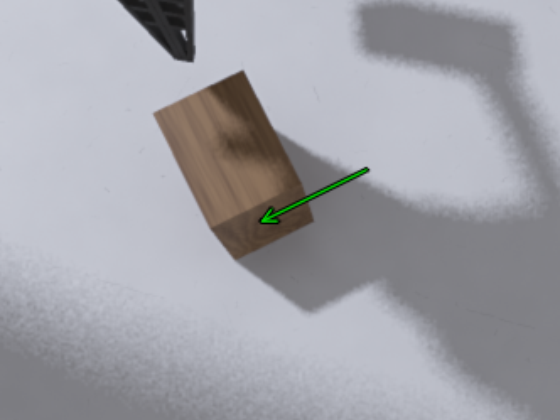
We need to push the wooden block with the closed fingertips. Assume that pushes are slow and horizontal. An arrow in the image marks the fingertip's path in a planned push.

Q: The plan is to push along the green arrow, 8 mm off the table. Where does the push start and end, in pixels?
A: From (366, 169) to (262, 221)

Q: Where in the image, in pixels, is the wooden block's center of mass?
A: (238, 170)

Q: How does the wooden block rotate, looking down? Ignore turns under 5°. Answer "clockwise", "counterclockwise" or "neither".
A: clockwise
